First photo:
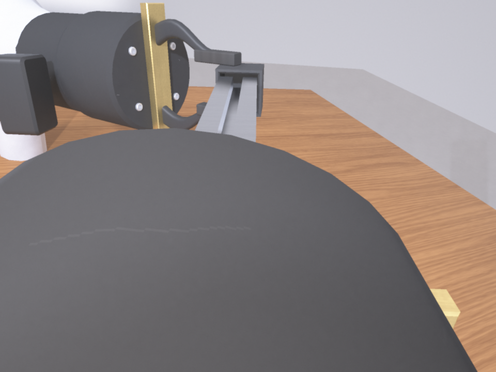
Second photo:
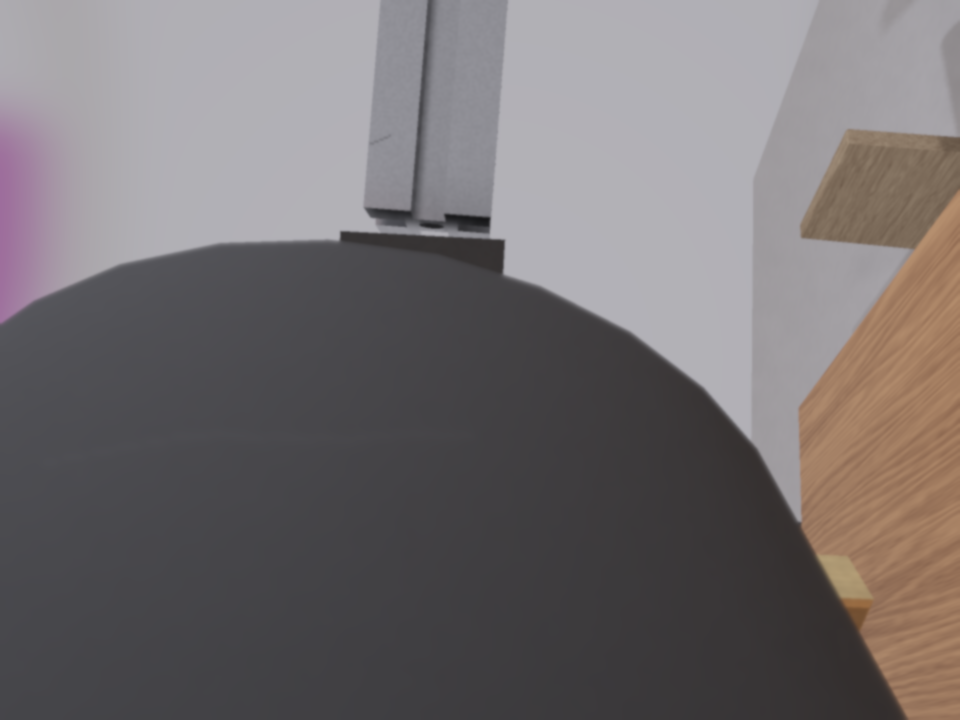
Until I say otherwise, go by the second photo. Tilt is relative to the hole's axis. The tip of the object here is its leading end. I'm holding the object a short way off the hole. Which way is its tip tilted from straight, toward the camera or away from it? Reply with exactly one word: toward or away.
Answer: toward
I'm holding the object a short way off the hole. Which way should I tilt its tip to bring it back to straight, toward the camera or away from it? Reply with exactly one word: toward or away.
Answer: away
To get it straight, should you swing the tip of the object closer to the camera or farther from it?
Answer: farther
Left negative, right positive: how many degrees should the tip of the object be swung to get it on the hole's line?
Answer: 1.7°
